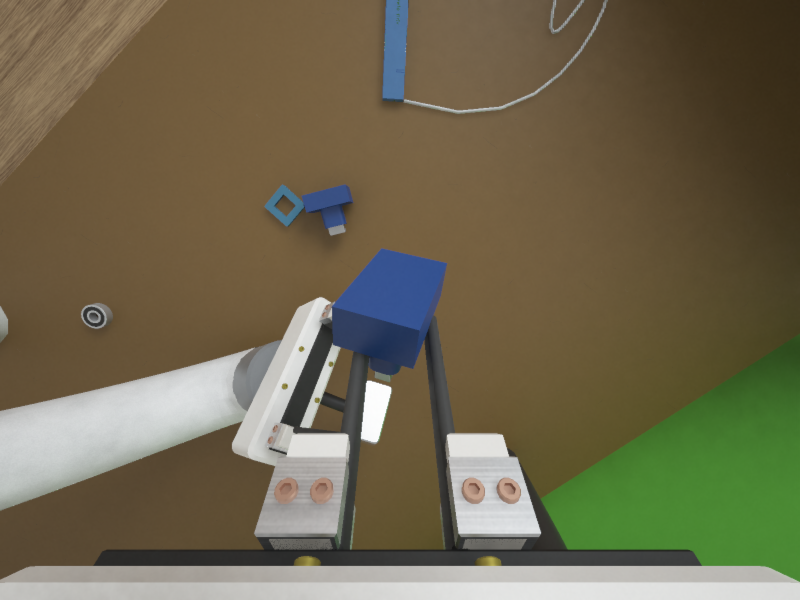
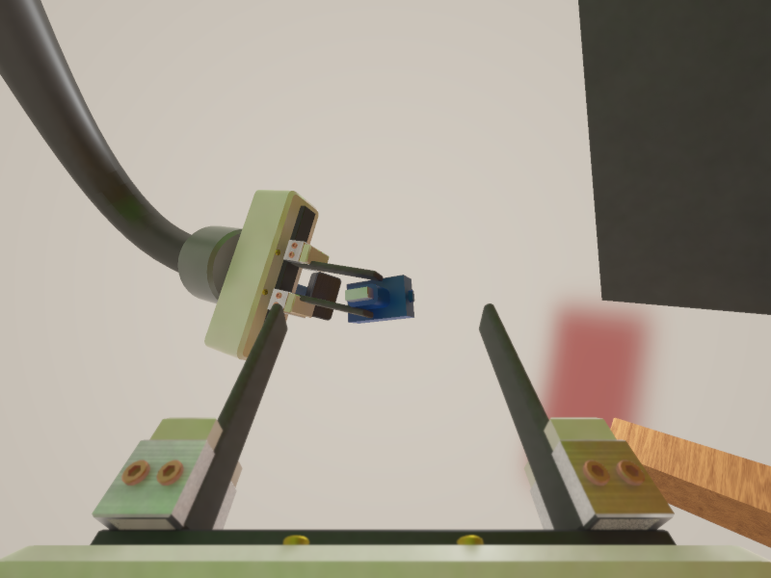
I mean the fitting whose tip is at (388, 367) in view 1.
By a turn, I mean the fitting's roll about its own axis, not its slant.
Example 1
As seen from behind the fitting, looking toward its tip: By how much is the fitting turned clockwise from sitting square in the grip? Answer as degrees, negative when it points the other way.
18

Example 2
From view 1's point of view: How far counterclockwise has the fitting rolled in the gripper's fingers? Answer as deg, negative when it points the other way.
-18

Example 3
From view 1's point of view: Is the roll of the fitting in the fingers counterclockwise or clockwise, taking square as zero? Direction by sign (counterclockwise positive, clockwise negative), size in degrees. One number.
-18
